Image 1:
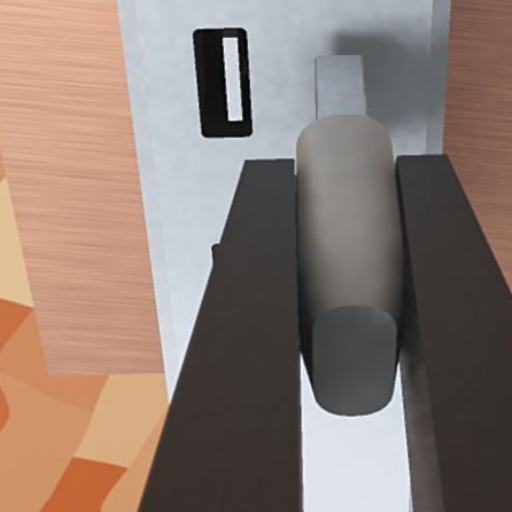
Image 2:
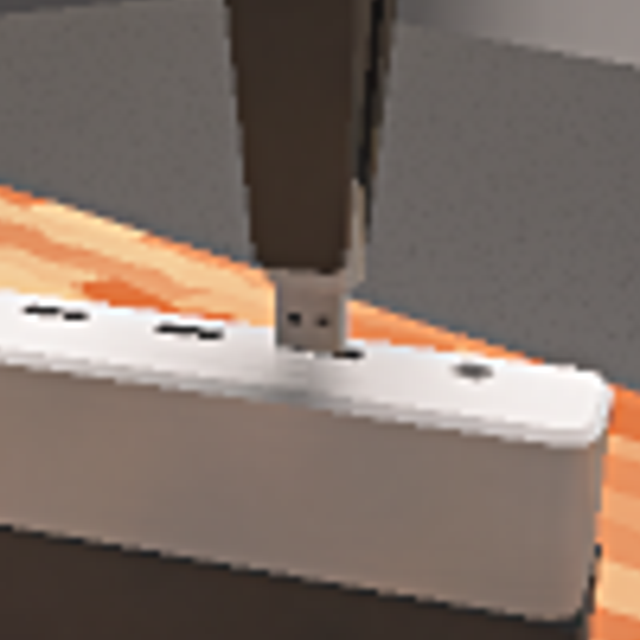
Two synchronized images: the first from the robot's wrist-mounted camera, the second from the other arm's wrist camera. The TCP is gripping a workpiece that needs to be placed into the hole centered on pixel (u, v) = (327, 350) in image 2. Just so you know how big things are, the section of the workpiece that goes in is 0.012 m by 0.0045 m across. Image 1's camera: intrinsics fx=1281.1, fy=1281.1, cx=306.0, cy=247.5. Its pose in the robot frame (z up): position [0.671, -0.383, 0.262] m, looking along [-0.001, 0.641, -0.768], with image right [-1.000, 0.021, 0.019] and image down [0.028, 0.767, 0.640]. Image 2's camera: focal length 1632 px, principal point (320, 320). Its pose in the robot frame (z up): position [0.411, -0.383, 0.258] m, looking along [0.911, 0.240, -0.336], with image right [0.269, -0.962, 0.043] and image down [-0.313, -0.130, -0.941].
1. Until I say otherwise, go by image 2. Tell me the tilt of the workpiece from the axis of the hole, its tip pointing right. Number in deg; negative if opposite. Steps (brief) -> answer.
Tip at (312, 347)
10 mm back along its center line: (312, 293)
If it were straight, that would be at (314, 293)
The difference has a component of 2.2 px left
At about 5.82 px/mm, that's 2.2 / 5.82 = 0.4 mm
Its tail end leans asin(0.4 / 10) = 2° that way, so its tip points right
Final answer: +2

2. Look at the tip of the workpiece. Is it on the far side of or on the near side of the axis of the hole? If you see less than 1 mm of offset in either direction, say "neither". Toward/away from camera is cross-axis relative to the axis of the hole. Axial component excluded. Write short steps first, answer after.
Image 2: tip at (312, 347), hole at (327, 350)
Image 1: tip at (338, 106), hole at (223, 84)
Let g be the gap along the axis, d the offset away from image 2's camera, and s the offset to the right in image 2
s ≈ -2.8 mm
In image 2 it looks 0.4 mm out along the axis: 0.94 g + 0.35 d = 0.4
In image 1 it looks 11.2 mm across the axis (right is positive): -0.93 d - 0.36 s = 11.2
Solving: g = 4.5 mm, d = -11.0 mm
Final answer: near side

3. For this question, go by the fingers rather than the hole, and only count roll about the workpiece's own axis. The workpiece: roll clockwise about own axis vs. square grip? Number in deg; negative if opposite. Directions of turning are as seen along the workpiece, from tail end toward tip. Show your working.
Across its tip, its midline runs from (279, 344) to (345, 351)
Square in the fingers, that would run from (279, 344) to (345, 351)
So it's rolled about 0°
Final answer: 0

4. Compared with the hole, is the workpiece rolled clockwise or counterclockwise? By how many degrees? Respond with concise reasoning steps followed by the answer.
Across its tip, its midline runs from (279, 344) to (345, 351)
Matched to the hole, that would run from (279, 344) to (345, 351)
So it's rolled about 0°
Final answer: 0°

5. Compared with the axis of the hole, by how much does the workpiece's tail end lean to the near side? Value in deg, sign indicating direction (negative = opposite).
-1
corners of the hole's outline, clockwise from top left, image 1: (191, 28), (246, 27), (253, 137), (201, 138)
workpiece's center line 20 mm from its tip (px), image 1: (347, 245)
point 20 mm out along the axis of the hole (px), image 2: (332, 245)
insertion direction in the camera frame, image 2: [-0.04, 0.94, 0.34]
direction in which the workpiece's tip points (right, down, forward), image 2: [-0.01, 0.95, 0.32]
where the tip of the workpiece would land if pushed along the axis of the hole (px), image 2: (311, 372)
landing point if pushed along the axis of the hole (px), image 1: (337, 81)
